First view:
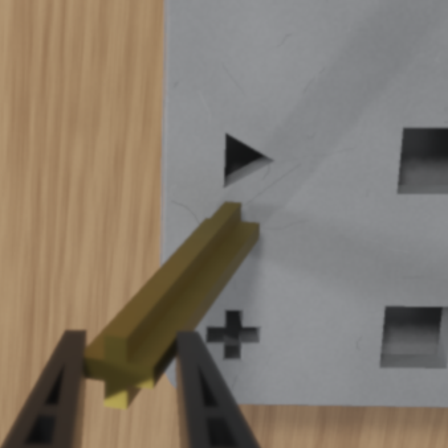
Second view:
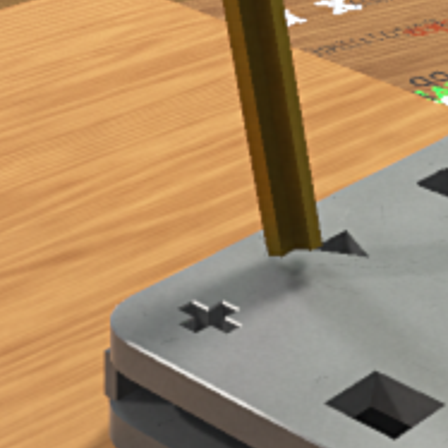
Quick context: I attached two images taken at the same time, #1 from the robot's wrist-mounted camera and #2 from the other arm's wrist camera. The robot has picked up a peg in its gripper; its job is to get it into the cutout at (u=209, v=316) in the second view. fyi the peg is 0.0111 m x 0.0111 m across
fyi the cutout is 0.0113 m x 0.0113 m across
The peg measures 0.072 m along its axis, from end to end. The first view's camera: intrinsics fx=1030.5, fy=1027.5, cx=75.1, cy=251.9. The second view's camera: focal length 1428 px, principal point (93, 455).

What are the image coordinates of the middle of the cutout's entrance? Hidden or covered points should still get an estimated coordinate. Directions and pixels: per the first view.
(233, 335)
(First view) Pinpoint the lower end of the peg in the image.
(232, 228)
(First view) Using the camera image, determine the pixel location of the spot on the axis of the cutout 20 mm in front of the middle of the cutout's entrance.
(243, 375)
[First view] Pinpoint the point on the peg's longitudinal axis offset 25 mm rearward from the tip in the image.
(201, 266)
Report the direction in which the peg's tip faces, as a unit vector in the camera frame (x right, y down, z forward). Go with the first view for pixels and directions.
[0.36, -0.30, 0.88]
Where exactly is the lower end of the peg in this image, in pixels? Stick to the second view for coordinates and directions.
(294, 246)
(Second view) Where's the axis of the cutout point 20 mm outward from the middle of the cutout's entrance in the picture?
(215, 215)
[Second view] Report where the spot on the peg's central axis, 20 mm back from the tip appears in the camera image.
(276, 142)
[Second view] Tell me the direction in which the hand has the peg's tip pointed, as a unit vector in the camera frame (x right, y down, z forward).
[0.22, 0.90, 0.39]
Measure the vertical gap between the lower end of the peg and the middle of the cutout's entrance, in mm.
4
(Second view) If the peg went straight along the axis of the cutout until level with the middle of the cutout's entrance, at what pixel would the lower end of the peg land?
(292, 265)
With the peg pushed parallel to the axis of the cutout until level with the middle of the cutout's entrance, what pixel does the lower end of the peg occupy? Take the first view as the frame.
(230, 222)
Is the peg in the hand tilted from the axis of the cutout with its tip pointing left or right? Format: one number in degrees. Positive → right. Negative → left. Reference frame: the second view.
+14
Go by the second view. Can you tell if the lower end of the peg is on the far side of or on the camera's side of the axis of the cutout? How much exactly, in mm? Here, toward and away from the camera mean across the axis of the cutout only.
21 mm to the far side
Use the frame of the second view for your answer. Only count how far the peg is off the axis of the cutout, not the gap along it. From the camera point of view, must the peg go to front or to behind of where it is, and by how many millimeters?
To front, 21 mm
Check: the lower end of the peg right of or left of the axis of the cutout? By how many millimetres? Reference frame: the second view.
14 mm right
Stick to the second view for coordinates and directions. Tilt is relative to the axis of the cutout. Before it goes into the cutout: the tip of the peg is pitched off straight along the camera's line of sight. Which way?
Toward the lens
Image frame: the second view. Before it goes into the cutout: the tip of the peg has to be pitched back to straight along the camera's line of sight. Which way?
Away from the lens
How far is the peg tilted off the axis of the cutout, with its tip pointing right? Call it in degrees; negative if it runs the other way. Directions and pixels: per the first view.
+17
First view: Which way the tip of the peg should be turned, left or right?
It should be turned to the left.
